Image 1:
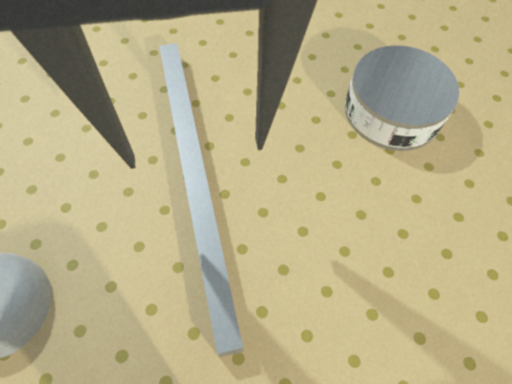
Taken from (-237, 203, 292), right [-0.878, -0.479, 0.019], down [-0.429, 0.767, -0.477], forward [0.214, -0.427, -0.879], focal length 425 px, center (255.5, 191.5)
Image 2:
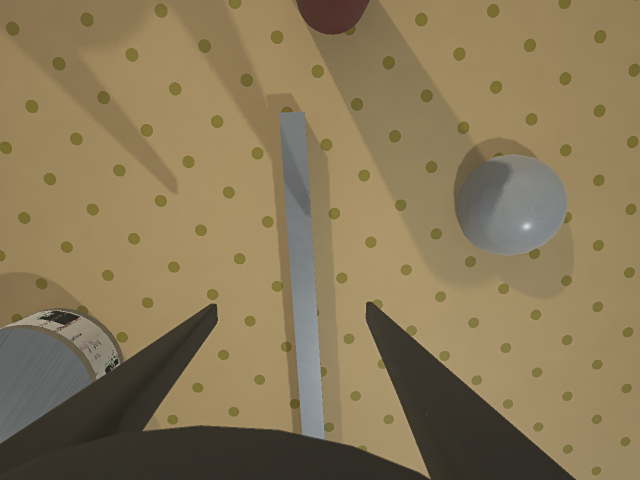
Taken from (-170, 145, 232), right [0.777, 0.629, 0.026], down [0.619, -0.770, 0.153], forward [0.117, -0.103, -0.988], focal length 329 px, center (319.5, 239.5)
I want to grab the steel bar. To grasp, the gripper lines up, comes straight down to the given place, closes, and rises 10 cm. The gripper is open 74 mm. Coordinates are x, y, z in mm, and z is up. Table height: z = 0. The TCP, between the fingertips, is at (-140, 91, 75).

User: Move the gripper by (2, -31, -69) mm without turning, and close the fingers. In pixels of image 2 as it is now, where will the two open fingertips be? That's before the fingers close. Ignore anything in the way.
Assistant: (221, 311) and (325, 310)

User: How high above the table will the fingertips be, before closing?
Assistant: 6 mm

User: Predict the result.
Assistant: It's held firmly, and lifts cleanly.
